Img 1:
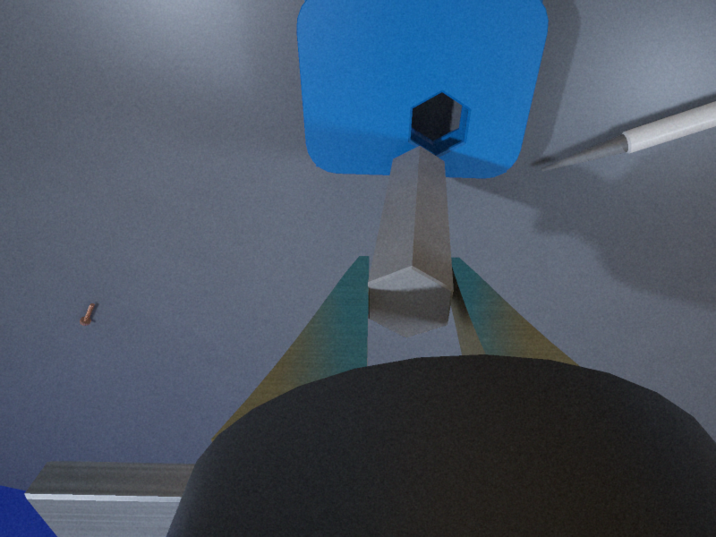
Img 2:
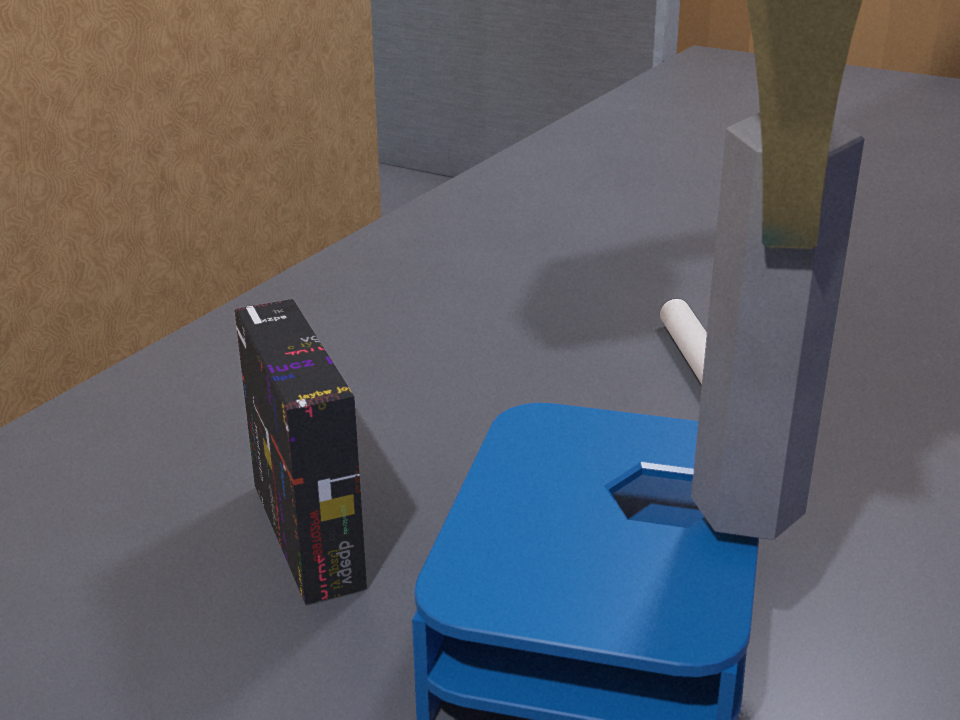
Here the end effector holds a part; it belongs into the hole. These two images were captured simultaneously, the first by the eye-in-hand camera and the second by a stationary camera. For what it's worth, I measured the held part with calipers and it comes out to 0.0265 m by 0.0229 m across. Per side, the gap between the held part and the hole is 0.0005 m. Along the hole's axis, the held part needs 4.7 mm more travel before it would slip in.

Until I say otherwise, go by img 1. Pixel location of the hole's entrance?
(438, 126)

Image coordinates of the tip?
(417, 173)

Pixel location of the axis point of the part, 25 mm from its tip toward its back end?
(415, 197)

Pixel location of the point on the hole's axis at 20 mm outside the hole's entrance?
(442, 140)

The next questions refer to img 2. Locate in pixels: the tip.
(747, 507)

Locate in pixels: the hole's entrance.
(663, 493)

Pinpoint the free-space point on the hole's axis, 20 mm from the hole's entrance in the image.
(669, 424)

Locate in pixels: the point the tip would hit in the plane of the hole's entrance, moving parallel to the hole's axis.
(745, 523)

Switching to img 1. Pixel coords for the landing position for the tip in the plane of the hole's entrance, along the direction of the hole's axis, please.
(417, 169)

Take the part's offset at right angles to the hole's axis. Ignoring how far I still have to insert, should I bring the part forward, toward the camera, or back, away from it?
I should bring it forward.

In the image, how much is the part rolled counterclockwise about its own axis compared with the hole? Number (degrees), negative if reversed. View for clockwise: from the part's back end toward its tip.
0

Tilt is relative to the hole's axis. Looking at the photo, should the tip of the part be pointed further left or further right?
It should be pointed further left.

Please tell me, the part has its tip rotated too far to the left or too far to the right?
Too far to the right.
